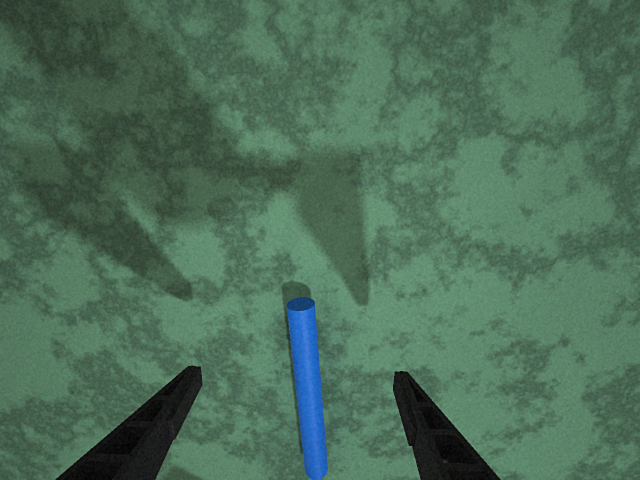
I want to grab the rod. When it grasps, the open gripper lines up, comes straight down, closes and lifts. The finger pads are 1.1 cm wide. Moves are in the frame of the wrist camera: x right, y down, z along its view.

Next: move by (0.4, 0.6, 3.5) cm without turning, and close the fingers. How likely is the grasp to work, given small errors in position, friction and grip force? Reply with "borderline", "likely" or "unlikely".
borderline
